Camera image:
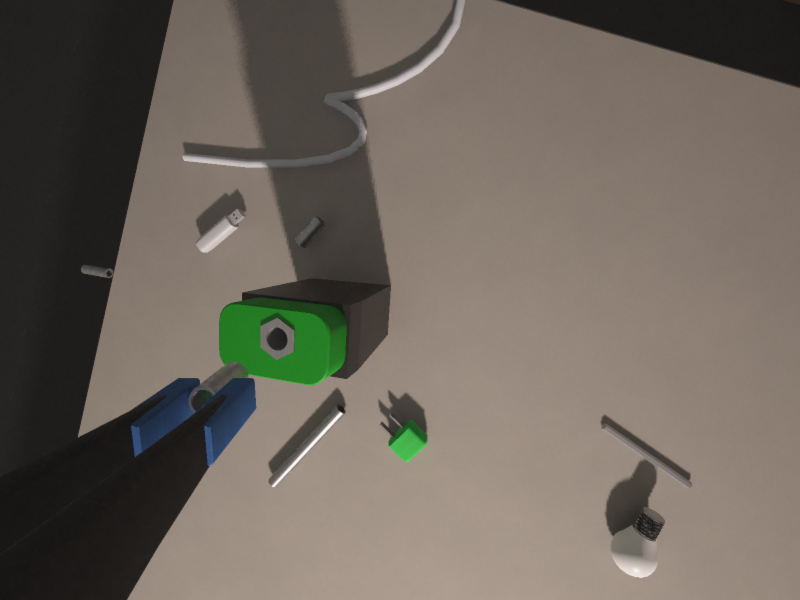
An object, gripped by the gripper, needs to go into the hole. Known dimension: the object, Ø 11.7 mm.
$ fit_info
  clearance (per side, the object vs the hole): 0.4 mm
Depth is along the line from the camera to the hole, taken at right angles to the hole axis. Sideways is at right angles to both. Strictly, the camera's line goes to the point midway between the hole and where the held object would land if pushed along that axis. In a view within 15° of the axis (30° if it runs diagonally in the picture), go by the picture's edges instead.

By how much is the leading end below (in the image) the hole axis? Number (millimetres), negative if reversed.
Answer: 7.7
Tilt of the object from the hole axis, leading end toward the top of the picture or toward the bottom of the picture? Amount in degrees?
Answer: Up, 8°
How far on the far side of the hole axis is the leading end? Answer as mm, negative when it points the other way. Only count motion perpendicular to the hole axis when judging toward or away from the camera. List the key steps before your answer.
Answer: Leading end at (234, 375), hole at (276, 339)
Gap along the axis ≈ 43.2 mm
Pushed straight in, it lands at (288, 350)
Its miss has a component of 6.0 px nearer to the camera
Scale that way ≈ 1.66 px/mm
Offset = 6.0 / 1.66 = 3.6 mm
So: -3.6
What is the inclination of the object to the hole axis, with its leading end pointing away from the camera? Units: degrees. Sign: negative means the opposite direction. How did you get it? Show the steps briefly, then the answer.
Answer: If it were straight, the object would be seen about 41° from end-on
It's seen about 29° from end-on
Its back end leans 41 - 29 = 12° nearer to the camera, so its leading end points further from the camera
So: 12
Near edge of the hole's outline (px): (286, 334)
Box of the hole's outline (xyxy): [266, 327, 287, 350]
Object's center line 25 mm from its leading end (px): (206, 399)
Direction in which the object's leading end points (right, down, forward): [0.00, -0.17, 0.99]
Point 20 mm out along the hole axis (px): (253, 348)
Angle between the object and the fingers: 0°
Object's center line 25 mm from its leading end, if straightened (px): (189, 396)
